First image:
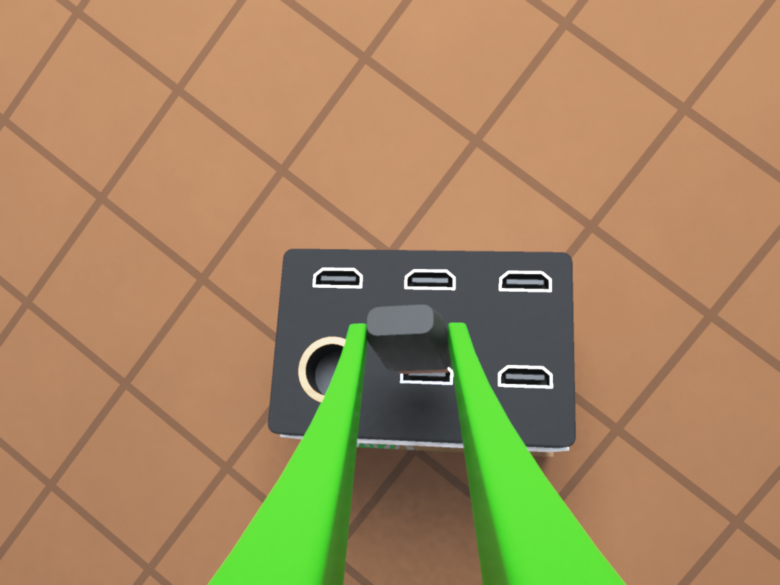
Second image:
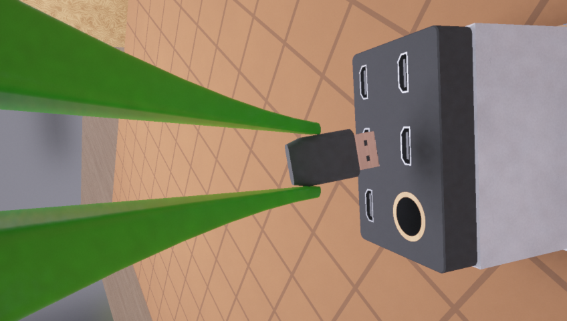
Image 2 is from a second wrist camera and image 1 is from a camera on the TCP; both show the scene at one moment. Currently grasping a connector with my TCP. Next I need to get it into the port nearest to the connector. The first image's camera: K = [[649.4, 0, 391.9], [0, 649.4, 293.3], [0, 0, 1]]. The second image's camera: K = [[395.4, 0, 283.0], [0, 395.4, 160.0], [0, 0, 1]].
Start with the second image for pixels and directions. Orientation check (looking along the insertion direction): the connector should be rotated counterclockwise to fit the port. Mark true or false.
False
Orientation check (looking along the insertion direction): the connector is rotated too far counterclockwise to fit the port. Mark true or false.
True
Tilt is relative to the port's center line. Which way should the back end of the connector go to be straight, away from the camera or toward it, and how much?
Toward the camera, 10 degrees.
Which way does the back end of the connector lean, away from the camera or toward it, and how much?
Away from the camera, 10 degrees.
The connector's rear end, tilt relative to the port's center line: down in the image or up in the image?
down
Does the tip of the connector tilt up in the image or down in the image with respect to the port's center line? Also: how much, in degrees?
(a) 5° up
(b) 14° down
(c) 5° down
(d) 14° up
a
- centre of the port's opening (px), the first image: [426, 373]
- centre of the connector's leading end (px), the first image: [423, 365]
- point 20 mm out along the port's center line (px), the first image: [422, 363]
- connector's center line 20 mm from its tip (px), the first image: [411, 342]
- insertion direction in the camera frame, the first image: [0.11, 0.24, 0.96]
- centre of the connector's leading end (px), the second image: [374, 148]
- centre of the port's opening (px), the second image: [405, 145]
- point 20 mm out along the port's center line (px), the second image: [363, 149]
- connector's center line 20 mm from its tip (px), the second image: [327, 157]
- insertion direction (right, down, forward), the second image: [0.93, -0.09, 0.35]
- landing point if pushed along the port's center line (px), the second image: [405, 145]
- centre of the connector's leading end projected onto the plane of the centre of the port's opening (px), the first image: [426, 372]
